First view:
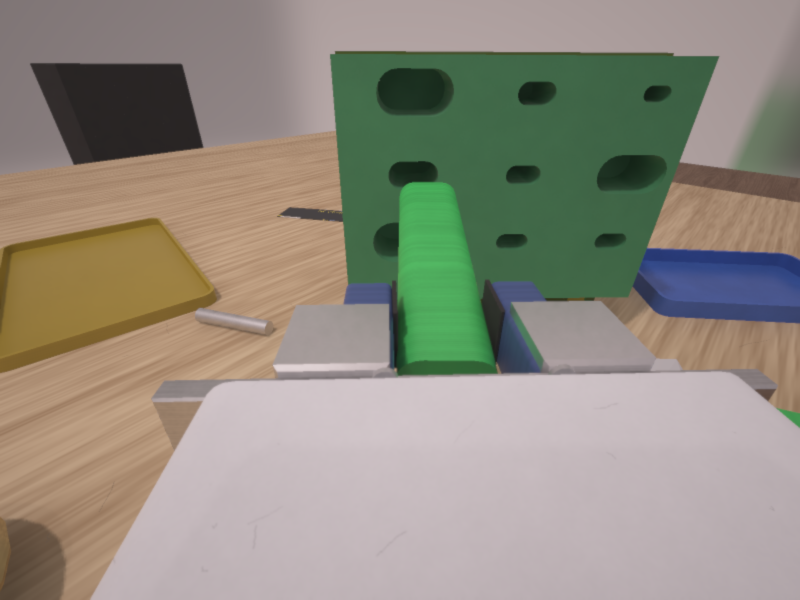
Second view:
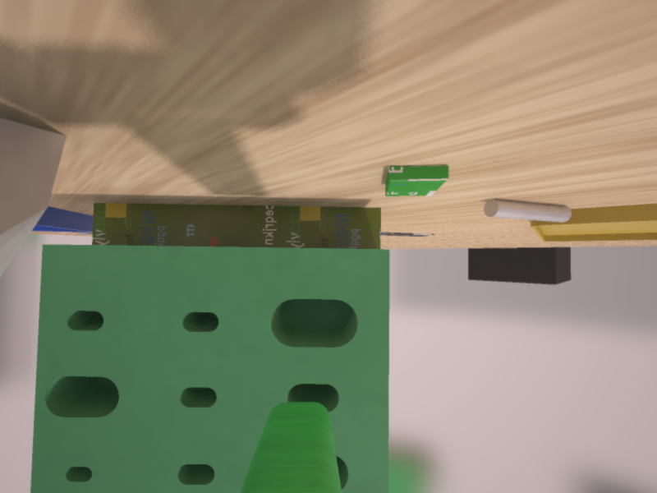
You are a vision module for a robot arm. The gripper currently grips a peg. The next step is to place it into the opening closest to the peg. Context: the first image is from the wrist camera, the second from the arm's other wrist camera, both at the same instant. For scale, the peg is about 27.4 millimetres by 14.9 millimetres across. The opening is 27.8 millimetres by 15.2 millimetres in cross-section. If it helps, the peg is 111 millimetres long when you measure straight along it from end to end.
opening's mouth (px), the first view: [413, 175]
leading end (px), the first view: [427, 196]
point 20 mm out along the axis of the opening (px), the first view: [415, 185]
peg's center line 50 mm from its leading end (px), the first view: [433, 253]
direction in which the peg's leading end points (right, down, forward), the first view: [0.01, -0.65, 0.76]
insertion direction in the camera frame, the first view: [-0.03, -0.53, 0.85]
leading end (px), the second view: [299, 420]
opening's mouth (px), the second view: [313, 398]
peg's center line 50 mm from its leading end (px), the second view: [292, 483]
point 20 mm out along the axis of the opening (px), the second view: [312, 417]
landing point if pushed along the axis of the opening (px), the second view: [303, 392]
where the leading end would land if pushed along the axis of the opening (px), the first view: [422, 181]

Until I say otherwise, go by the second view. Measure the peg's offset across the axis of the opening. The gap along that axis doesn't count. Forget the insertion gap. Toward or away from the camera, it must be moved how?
Away from the camera

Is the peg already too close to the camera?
Yes

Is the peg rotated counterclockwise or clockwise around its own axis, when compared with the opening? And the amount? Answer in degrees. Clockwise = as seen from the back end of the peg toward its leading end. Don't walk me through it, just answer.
0°

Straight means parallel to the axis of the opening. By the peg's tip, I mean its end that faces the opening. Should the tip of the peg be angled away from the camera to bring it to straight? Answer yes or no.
no

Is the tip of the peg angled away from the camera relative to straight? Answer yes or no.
yes

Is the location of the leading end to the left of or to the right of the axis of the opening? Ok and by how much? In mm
left, 5.7 mm

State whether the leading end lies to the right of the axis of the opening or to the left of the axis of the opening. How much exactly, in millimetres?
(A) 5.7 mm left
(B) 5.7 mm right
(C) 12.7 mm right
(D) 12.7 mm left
A

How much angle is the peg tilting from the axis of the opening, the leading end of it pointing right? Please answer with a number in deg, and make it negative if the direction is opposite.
-1
